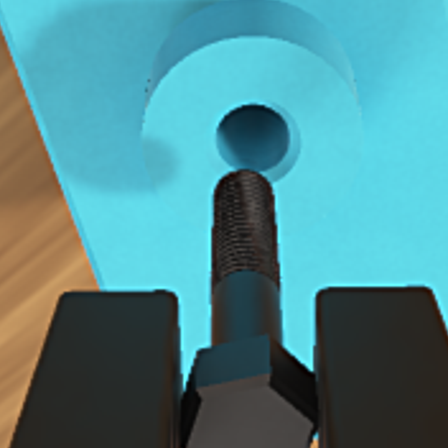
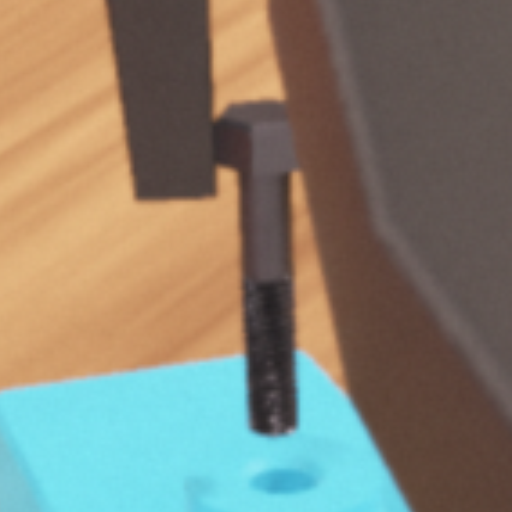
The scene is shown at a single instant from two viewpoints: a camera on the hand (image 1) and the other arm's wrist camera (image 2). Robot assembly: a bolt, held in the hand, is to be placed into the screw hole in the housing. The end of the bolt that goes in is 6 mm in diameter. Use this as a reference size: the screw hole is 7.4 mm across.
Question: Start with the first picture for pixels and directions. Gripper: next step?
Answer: Shift the bolt 1.0 mm to the right and 2.1 mm nearer to the camera. Then guide it straight in.
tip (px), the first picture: (243, 195)
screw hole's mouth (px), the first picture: (252, 143)
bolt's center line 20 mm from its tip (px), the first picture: (246, 312)
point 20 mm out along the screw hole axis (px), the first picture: (255, 246)
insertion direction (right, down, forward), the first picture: [-0.03, -0.56, 0.83]
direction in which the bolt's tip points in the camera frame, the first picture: [-0.03, -0.57, 0.82]
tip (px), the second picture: (272, 427)
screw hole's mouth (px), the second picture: (282, 474)
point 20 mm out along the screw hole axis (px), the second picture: (275, 306)
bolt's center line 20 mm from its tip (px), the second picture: (267, 255)
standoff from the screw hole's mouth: 6.8 mm
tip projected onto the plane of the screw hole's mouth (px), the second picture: (275, 483)
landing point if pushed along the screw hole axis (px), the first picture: (243, 163)
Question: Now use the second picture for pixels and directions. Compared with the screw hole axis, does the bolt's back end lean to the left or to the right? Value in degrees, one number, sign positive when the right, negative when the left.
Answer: 0
